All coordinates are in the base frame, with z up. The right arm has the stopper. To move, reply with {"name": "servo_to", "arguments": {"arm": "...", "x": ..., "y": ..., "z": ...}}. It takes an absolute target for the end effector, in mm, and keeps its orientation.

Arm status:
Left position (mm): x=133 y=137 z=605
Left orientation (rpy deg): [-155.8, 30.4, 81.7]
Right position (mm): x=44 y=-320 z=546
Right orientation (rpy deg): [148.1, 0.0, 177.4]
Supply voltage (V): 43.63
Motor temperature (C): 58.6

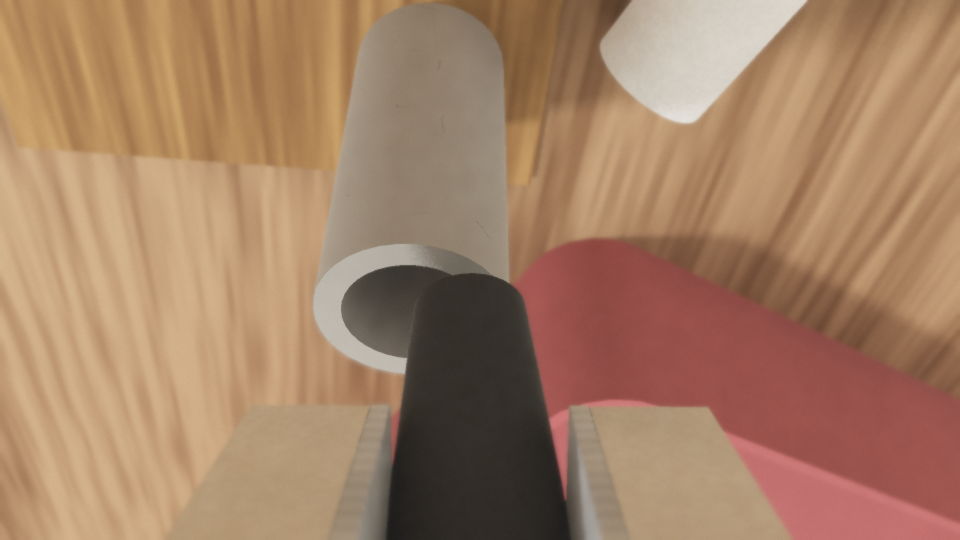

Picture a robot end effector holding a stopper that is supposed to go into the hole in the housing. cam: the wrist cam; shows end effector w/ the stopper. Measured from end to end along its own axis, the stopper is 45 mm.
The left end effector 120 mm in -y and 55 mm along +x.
{"name": "servo_to", "arguments": {"arm": "left", "x": 188, "y": 17, "z": 605}}
